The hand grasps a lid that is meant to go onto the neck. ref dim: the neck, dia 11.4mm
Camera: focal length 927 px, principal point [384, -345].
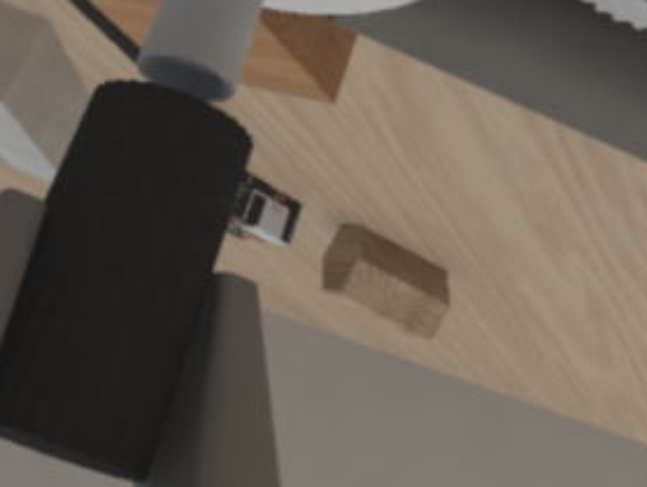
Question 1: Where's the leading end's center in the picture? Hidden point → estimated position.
[173, 119]

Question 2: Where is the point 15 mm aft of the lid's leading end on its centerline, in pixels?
[111, 281]

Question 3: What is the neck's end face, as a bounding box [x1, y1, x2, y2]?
[135, 56, 234, 104]

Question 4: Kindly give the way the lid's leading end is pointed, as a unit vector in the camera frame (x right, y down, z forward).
[0.23, -0.66, 0.72]

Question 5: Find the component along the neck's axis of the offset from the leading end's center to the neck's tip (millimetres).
4.6

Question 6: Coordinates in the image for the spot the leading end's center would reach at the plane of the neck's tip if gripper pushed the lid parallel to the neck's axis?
[188, 76]

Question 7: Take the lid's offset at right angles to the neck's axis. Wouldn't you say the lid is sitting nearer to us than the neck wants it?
Yes

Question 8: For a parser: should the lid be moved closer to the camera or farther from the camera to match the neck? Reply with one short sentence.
It should be moved farther from the camera.

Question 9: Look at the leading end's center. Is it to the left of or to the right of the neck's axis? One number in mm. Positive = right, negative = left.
+0.3

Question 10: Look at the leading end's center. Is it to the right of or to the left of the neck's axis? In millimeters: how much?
0.3 mm right

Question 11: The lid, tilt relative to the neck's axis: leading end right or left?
right
